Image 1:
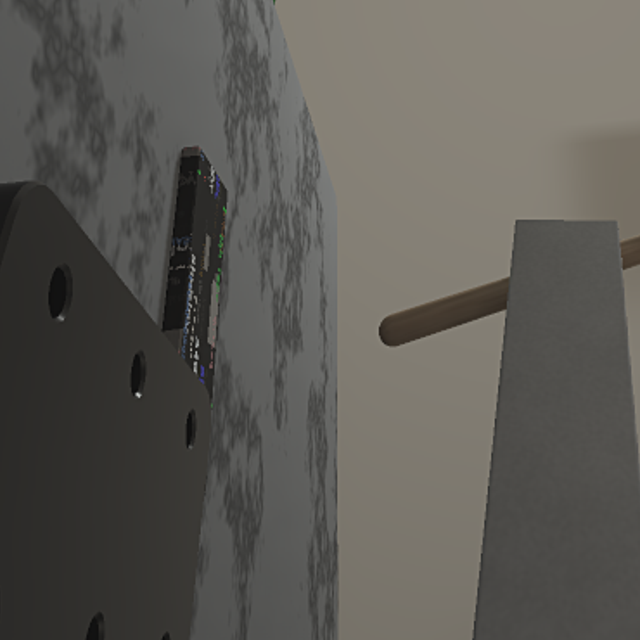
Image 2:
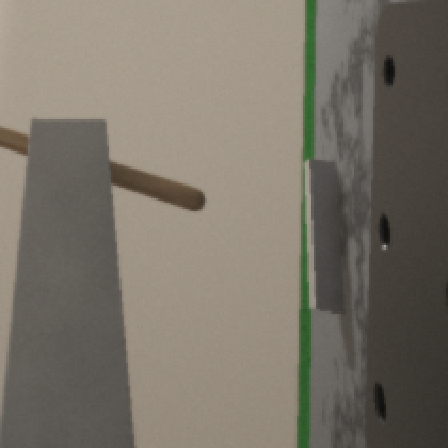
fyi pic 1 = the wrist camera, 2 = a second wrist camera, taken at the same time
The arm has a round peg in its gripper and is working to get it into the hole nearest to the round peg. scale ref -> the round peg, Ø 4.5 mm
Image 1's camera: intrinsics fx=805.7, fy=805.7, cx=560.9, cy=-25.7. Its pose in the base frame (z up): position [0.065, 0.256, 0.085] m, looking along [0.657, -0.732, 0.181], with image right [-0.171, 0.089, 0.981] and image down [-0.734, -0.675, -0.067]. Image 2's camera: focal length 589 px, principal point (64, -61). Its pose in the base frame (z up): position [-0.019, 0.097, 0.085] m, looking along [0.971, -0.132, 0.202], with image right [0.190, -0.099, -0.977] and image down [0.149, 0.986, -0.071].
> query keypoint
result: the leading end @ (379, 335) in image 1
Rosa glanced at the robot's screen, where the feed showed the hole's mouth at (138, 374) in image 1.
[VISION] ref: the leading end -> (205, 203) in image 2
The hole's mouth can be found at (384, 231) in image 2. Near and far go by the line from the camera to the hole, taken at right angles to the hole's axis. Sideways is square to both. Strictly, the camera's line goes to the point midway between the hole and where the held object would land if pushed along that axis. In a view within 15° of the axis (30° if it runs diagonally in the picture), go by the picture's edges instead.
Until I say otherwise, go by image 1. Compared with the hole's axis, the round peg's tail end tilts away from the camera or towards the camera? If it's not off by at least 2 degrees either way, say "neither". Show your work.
If it were straight, the round peg would be seen about 86° from end-on
It's seen about 96° from end-on
Its tail end leans 96 - 86 = 10° away from the camera, so its leading end points towards the camera
=> Away

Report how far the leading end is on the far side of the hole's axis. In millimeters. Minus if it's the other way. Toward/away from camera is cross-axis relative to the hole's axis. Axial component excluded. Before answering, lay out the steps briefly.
Image 1: leading end at (379, 335), hole at (138, 374)
Image 2: leading end at (205, 203), hole at (384, 231)
Let g be the gap along the axis, d the offset away from image 1's camera, and s the offset downward in image 1
s ≈ -0.5 mm
In image 1 it looks 31.4 mm out along the axis: 0.95 g + 0.3 d = 31.4
In image 2 it looks 0.0 mm across the axis (down is positive): -1.0 d - 0.07 s = 0.0
Solving: g = 33.0 mm, d = 0.0 mm
=> 0.0

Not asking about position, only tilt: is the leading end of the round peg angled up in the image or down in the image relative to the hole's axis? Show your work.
Leading end at (379, 335)
30 mm back along its center line: (564, 274)
If it were straight, that would be at (578, 306)
The difference has a component of 34.2 px up in the image
At about 6.8 px/mm, that's 34.2 / 6.8 = 5.0 mm
Its tail end leans asin(5.0 / 30) = 10° that way, so its leading end points down in the image
=> Down
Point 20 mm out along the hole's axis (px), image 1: (288, 352)
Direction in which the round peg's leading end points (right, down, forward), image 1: [-0.91, 0.15, -0.39]
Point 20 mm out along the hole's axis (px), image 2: (272, 213)
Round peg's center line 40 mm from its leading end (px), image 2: (30, 146)
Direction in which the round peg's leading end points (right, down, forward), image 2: [0.90, 0.14, -0.42]
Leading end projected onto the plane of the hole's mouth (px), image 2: (383, 231)
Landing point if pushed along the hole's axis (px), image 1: (139, 369)

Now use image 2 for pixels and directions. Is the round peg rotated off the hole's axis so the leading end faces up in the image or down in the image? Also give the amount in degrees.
Down, 9 degrees

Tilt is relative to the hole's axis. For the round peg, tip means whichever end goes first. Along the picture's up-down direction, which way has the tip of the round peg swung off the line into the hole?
Downward
